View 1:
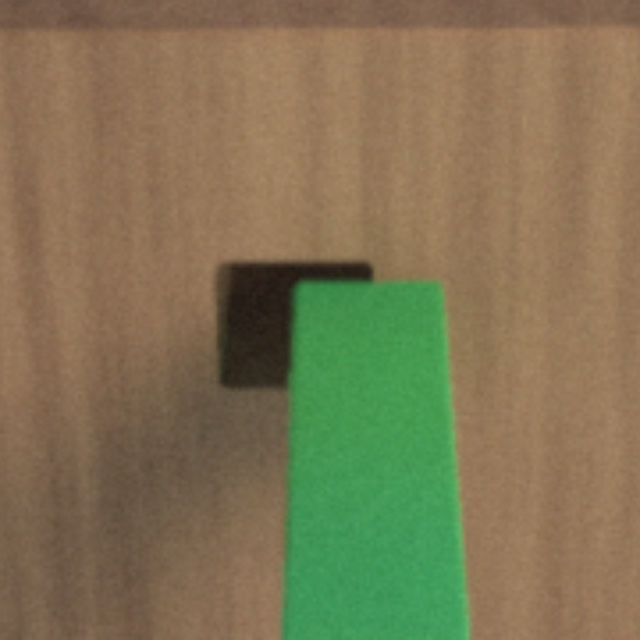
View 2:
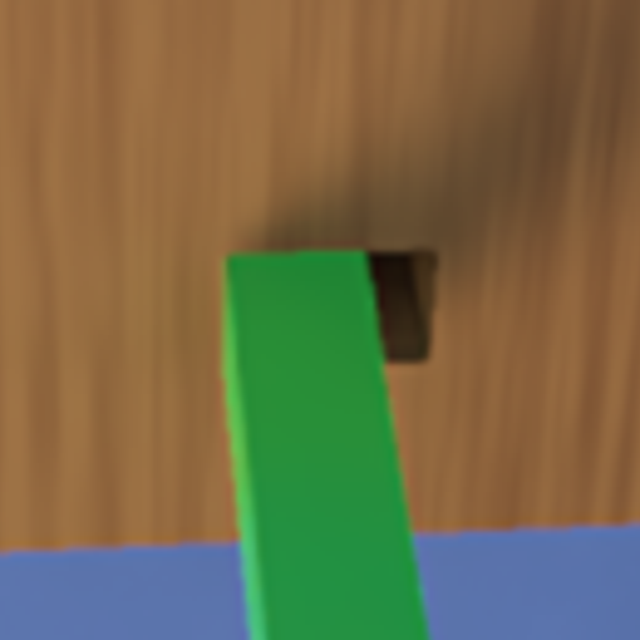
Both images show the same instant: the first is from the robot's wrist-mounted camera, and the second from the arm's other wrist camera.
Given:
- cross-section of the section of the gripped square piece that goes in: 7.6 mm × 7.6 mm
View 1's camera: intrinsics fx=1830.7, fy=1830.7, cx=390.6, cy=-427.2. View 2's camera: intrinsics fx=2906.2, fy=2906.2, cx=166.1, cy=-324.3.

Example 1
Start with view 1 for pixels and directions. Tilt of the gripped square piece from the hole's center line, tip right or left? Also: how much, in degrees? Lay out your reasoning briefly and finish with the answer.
Tip at (368, 340)
10 mm back along its center line: (371, 493)
If it were straight, that would be at (368, 495)
The difference has a component of 2.9 px right
At about 21.47 px/mm, that's 2.9 / 21.47 = 0.1 mm
Its rear end leans asin(0.1 / 10) = 1° that way, so its tip points left
=> left, 1 degree

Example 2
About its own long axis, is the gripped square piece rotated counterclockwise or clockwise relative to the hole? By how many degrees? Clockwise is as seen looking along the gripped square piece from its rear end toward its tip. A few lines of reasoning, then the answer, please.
Across its tip, its midline runs from (294, 342) to (442, 339)
Matched to the hole, that would run from (294, 342) to (442, 339)
So it's rolled about 0°
=> 0 degrees

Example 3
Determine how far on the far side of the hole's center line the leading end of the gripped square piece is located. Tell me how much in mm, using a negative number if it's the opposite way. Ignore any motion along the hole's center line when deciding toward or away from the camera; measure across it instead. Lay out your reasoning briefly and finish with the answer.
View 1: tip at (368, 340), hole at (294, 326)
View 2: tip at (293, 304), hole at (361, 309)
Let g be the gap along the axis, d the offset away from view 1's camera, and s the offset to the right in view 1
s ≈ 3.8 mm
In view 1 it looks 0.6 mm out along the axis: 0.66 g + 0.75 d - 0.02 s = 0.6
In view 2 it looks -0.9 mm out along the axis: 0.66 g - 0.73 d - 0.16 s = -0.9
Solving: g = 0.3 mm, d = 0.7 mm
=> 0.7

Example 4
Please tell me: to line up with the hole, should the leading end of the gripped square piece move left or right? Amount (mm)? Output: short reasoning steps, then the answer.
Tip at (368, 340), hole at (294, 326)
Gap along the axis ≈ 0.2 mm
Pushed straight in, it lands at (368, 337)
Its miss has a component of 74.1 px right
Scale that way ≈ 19.31 px/mm
Offset = 74.1 / 19.31 = 3.8 mm
=> left, 3.8 mm
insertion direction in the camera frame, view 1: [-0.01, -0.32, 0.95]
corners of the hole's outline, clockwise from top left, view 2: (290, 254), (438, 248), (430, 362), (286, 368)
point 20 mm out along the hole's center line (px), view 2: (412, 582)
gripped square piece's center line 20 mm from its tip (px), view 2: (330, 582)
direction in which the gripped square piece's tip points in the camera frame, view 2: [-0.05, -0.49, 0.87]
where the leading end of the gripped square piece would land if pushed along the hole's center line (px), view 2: (292, 301)

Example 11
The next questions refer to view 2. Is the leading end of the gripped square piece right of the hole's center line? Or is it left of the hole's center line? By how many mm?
left, 3.6 mm
